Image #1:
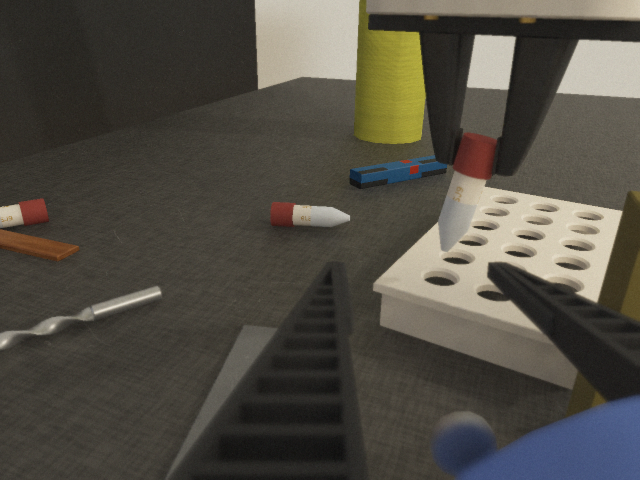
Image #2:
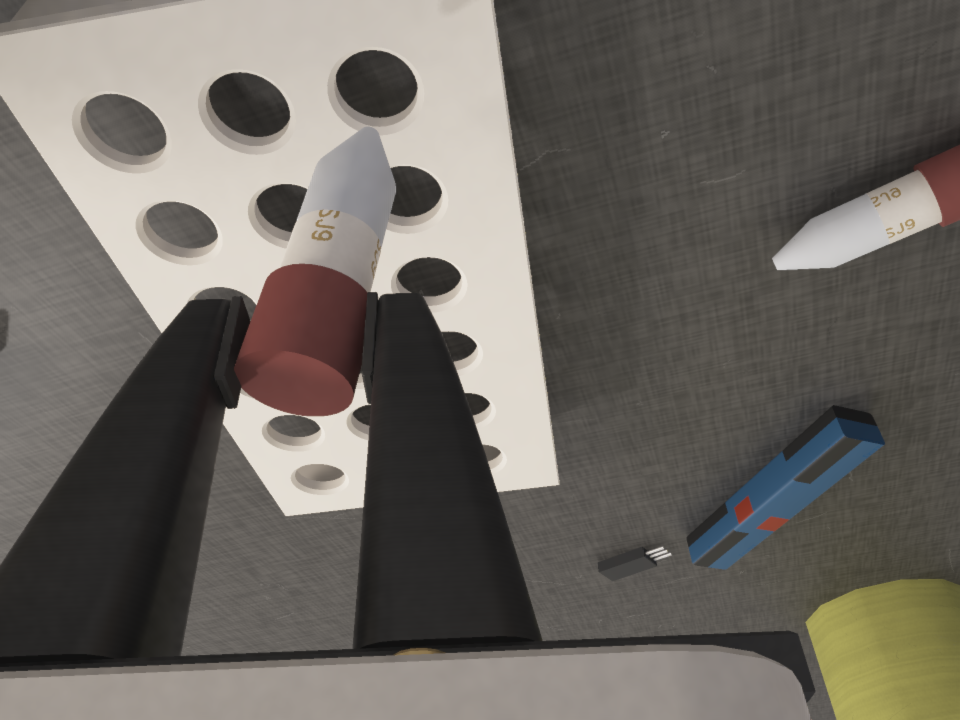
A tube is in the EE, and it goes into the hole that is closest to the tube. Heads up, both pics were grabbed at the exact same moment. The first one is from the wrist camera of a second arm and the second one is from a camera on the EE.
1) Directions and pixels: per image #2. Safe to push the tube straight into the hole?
No. Tilt the tube's back end 7° to the right and 8° toward the viewer, pivoting on its tip. Then guide it straight in.
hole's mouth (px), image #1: [440, 276]
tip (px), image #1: [444, 250]
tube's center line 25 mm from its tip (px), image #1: [462, 197]
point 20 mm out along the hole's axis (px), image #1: [445, 235]
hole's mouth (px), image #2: [376, 93]
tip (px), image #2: [369, 134]
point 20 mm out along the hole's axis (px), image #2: [369, 158]
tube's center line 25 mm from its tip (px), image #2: [336, 243]
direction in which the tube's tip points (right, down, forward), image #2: [0.12, -0.82, 0.57]
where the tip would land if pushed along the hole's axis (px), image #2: [373, 93]
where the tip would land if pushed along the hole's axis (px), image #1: [441, 276]

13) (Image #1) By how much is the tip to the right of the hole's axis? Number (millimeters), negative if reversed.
0.4

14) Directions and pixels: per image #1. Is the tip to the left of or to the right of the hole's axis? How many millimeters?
0.4 mm right
